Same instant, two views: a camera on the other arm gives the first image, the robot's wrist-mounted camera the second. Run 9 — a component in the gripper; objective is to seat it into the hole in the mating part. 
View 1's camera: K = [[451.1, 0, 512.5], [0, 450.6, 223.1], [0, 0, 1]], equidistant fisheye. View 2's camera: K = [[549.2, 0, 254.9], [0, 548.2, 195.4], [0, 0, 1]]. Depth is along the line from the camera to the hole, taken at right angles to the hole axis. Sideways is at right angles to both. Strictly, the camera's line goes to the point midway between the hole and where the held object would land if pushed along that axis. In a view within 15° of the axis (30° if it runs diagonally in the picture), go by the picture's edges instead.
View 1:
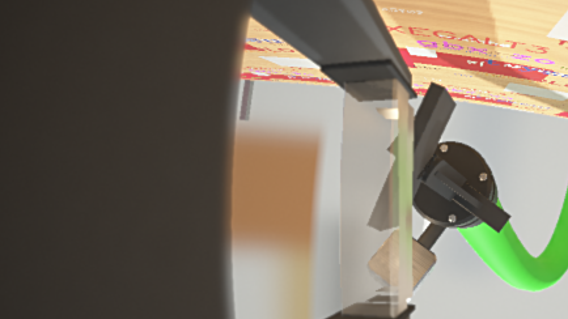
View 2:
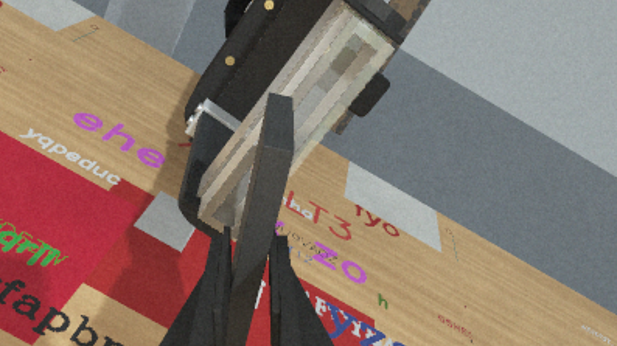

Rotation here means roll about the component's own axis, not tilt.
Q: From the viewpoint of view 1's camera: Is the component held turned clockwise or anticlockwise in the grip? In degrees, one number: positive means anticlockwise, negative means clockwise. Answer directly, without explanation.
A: 12
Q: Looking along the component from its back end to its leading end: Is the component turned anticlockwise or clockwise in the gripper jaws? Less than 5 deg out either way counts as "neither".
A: clockwise
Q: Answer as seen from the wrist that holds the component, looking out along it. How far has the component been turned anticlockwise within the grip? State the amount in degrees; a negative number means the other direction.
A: -12
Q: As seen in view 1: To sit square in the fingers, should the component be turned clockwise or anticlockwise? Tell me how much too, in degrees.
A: clockwise, 12 deg
